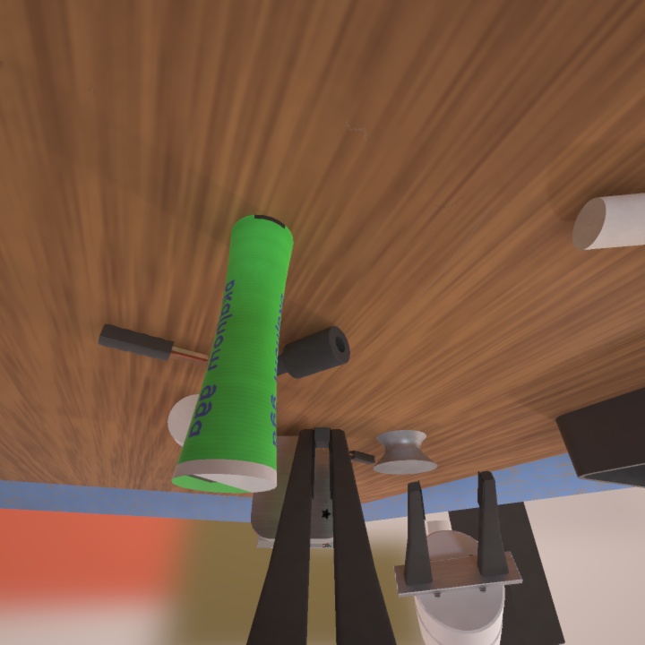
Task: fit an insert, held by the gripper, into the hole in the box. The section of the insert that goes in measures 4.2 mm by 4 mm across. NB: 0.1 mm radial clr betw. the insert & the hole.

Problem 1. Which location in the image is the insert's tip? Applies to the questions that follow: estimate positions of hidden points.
[322, 445]
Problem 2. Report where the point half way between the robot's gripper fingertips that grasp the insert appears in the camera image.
[322, 433]
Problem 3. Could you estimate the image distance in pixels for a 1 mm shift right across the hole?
2.1
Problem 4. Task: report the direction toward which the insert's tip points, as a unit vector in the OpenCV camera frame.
[0.00, 0.46, 0.89]
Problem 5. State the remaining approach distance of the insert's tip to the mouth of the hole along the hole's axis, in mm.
Hard to tell from nearly end-on: about 3 to 23 mm. A side view would help.
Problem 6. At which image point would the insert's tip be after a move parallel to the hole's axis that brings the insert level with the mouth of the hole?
[322, 452]
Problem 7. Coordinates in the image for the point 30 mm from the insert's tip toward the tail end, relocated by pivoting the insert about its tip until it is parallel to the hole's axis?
[322, 426]
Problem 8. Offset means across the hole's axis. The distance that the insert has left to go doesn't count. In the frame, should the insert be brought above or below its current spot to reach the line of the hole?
Below
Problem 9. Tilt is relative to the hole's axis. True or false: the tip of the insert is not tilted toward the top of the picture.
False
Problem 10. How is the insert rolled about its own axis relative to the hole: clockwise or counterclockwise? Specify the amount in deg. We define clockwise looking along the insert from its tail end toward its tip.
Unclear from this view: somewhere between 16.0° clockwise and 12.0° counterclockwise. I'd look again from closer, or from another side.
